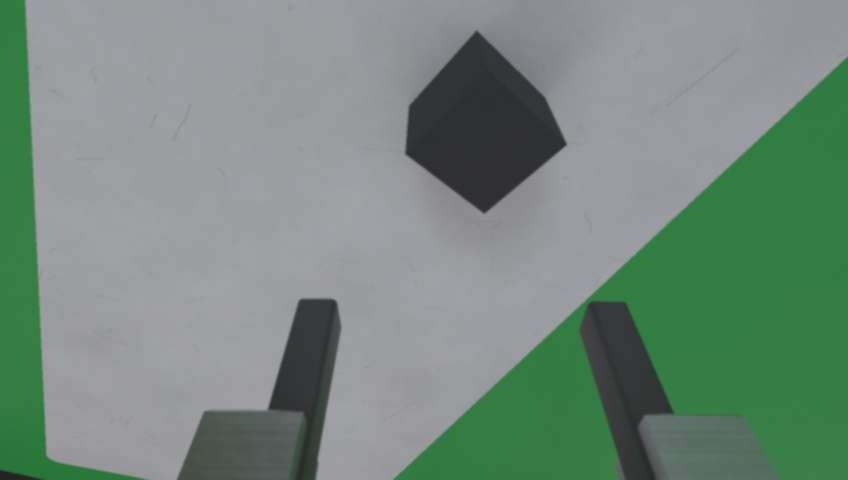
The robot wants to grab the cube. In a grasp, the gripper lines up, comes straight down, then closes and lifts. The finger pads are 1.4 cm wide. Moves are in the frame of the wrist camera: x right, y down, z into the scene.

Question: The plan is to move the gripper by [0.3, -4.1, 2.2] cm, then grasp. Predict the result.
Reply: It slips out as the fingers close.
